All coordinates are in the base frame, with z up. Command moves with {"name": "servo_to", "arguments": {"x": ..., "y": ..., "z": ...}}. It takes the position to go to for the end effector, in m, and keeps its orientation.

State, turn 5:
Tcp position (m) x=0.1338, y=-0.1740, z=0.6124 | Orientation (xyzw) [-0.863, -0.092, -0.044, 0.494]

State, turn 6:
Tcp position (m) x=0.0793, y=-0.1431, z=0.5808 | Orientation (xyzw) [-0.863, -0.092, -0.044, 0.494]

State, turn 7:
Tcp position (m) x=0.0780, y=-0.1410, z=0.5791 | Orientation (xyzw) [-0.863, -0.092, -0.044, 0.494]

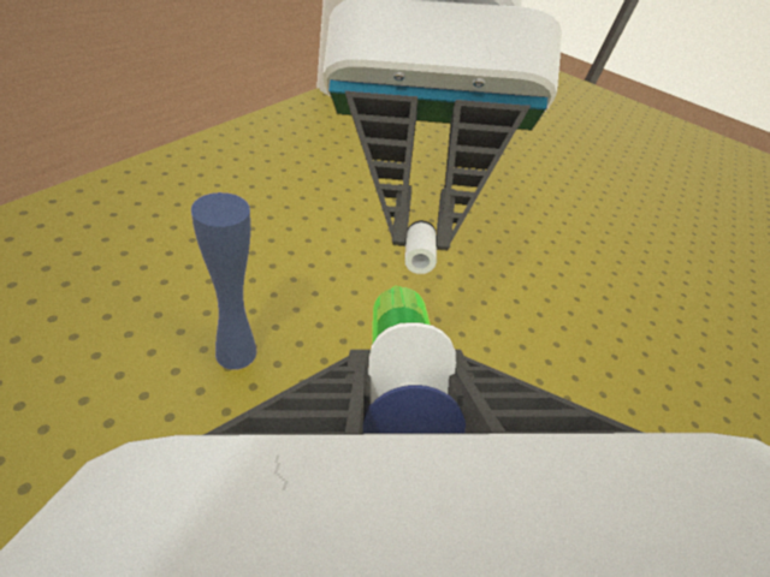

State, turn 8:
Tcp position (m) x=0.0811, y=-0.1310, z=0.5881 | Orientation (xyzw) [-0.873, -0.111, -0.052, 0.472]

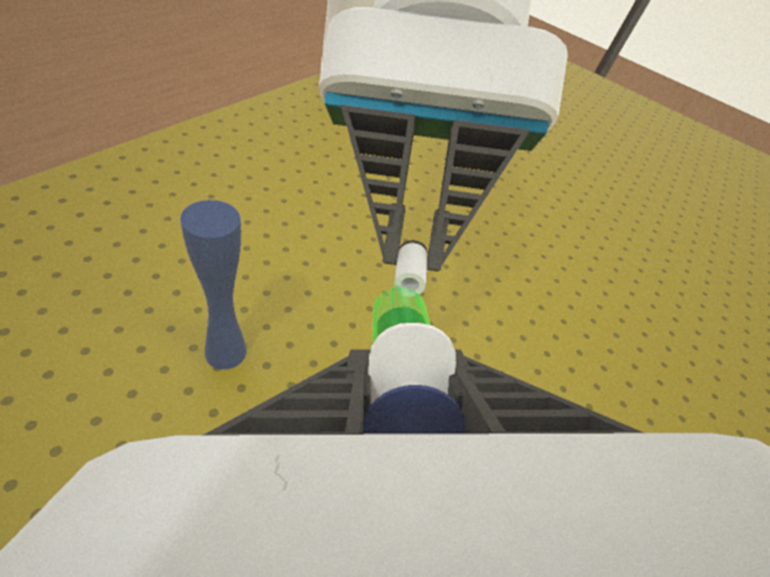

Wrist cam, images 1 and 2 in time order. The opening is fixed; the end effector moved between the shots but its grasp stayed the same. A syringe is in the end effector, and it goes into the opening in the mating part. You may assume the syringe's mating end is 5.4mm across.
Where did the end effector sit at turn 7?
x=0.0780, y=-0.1410, z=0.5791

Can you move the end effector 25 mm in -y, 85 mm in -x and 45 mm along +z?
{"name": "servo_to", "arguments": {"x": -0.0039, "y": -0.1560, "z": 0.6331}}
